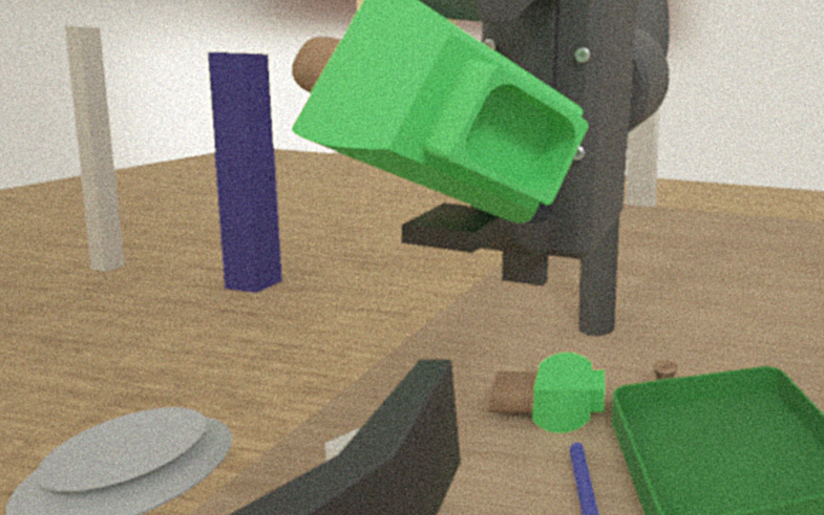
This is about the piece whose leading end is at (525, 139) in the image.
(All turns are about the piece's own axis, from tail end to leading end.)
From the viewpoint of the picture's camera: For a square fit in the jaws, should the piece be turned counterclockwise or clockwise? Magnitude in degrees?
28 degrees counterclockwise
